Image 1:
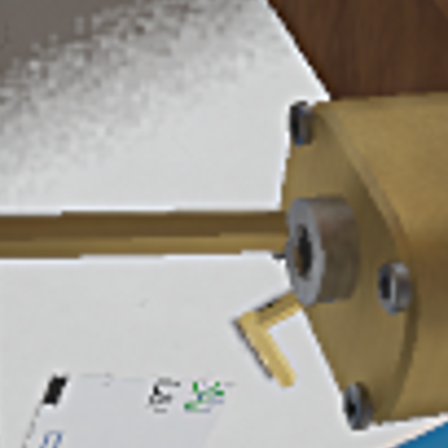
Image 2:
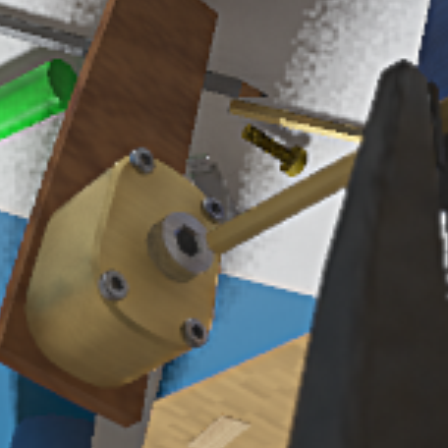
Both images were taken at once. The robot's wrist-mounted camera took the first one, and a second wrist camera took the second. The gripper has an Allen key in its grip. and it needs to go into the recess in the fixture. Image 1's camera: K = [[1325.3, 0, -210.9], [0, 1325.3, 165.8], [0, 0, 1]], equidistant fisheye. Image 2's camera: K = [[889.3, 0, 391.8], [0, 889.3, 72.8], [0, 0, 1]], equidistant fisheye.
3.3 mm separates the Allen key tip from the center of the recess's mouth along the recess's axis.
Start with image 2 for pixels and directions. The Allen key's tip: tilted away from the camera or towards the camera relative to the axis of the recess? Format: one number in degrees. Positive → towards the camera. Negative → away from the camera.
3
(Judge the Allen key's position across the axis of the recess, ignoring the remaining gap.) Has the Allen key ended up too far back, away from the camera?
Yes
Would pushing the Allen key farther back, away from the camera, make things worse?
Yes
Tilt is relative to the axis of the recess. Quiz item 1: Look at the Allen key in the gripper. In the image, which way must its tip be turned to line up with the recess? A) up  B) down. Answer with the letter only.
B
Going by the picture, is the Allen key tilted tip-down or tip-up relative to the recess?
tip-up
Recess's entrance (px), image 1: x=302, y=251
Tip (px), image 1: x=282, y=229
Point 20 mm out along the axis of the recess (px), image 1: x=152, y=266
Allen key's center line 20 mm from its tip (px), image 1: x=129, y=233
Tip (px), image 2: x=214, y=243
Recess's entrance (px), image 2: x=189, y=241
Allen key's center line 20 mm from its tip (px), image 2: x=288, y=202
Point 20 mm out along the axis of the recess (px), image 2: x=256, y=198
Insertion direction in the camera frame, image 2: [-0.76, 0.51, 0.40]
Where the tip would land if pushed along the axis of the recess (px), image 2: x=203, y=250
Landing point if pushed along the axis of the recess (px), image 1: x=306, y=227
